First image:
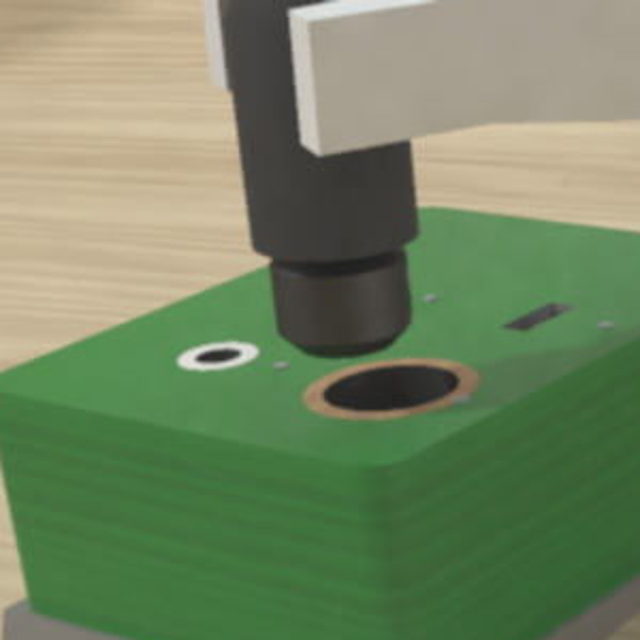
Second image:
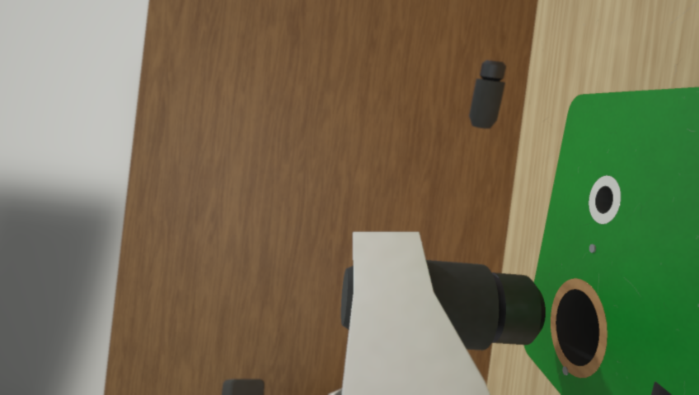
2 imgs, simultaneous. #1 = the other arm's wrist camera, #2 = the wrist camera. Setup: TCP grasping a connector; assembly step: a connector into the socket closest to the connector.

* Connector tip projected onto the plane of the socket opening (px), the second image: (562, 312)
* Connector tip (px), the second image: (533, 309)
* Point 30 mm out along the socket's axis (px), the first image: (362, 164)
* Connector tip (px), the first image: (347, 343)
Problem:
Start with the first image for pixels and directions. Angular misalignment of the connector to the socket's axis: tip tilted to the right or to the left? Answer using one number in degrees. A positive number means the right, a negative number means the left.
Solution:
-1
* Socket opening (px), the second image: (576, 326)
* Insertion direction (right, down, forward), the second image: [0.99, 0.11, 0.08]
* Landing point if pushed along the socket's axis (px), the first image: (355, 402)
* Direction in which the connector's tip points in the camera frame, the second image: [0.99, 0.09, 0.10]
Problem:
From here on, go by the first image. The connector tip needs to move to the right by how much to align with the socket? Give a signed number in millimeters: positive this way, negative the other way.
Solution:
5
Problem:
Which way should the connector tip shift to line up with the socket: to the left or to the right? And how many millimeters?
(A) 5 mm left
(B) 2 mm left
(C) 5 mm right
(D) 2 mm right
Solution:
C
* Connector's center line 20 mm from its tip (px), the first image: (330, 191)
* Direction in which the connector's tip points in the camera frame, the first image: [0.05, 0.91, 0.42]
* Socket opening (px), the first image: (391, 388)
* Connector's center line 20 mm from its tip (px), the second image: (458, 304)
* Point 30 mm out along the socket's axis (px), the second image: (457, 316)
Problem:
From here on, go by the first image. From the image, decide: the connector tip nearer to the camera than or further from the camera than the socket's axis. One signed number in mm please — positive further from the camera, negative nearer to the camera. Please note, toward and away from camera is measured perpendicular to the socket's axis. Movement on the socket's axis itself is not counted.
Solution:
-4
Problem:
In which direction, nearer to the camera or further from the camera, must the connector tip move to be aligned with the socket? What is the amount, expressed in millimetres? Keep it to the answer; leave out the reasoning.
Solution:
4 mm further
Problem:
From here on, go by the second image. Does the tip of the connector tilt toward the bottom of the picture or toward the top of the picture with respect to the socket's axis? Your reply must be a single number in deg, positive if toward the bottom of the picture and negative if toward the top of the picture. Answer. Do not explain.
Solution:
-1
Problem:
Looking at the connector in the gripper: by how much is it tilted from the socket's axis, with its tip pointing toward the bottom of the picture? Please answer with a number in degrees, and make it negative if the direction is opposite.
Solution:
-1
